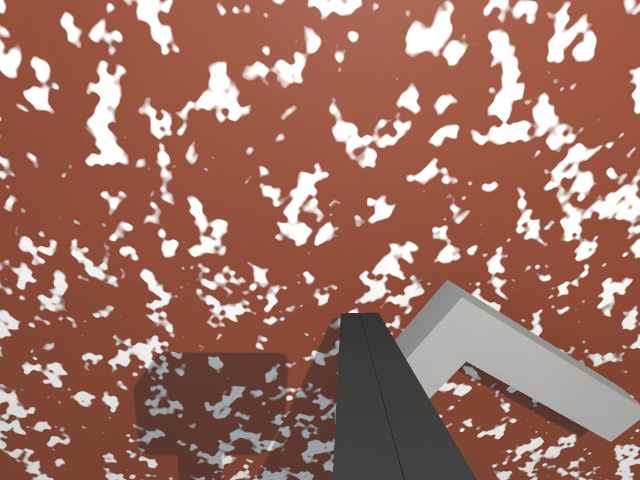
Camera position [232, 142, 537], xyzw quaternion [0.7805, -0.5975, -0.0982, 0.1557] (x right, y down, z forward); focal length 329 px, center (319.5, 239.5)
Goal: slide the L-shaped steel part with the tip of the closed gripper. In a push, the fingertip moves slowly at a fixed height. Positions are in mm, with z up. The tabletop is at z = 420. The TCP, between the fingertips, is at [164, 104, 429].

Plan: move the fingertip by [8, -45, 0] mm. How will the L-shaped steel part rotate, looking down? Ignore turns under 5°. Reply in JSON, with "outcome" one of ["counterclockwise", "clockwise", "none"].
{"outcome": "clockwise"}

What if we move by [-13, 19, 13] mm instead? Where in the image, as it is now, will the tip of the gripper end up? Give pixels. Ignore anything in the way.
[301, 361]

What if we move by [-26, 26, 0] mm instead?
[278, 361]

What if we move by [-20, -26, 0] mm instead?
[401, 372]
